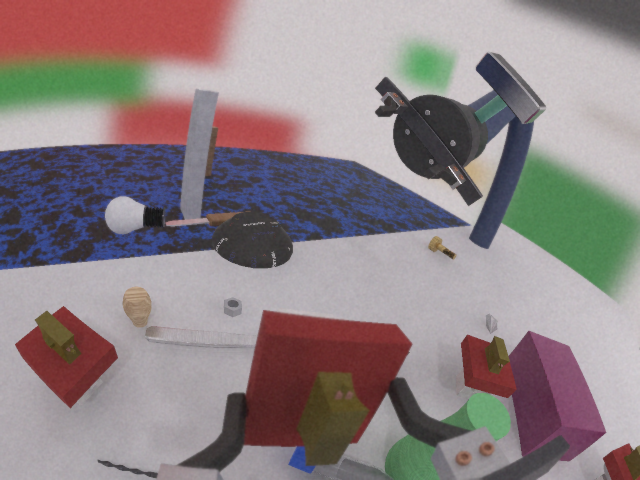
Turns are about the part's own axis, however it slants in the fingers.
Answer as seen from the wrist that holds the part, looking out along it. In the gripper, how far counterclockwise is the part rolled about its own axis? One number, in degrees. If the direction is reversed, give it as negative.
-17

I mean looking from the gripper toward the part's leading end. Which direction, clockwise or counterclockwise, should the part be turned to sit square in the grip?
counterclockwise

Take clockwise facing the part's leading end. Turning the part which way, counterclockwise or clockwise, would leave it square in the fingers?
clockwise
